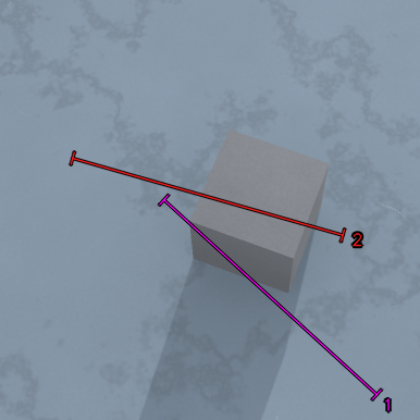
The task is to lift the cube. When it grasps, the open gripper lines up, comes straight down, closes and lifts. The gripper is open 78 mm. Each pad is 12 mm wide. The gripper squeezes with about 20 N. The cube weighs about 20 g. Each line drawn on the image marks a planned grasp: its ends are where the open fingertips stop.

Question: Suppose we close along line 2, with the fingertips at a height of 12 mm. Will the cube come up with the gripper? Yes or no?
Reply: Yes
